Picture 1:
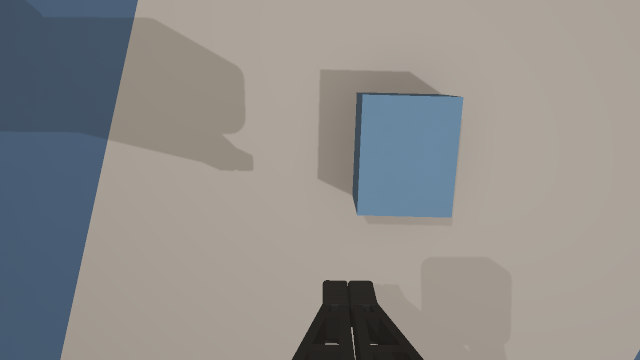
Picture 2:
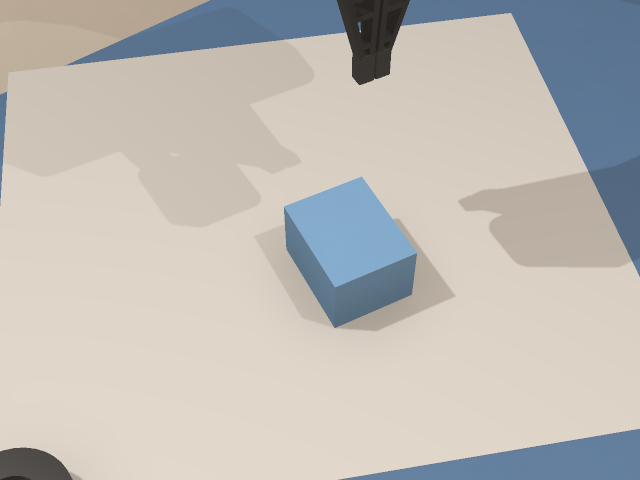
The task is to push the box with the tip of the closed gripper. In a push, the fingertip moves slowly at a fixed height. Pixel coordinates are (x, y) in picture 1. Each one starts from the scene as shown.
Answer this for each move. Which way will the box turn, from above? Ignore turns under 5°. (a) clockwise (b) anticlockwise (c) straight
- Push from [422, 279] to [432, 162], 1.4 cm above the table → b
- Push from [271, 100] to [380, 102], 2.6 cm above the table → a
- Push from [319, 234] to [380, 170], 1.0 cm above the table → c
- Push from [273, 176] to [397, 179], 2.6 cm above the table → b
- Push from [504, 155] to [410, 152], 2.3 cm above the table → c
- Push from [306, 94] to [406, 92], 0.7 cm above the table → a
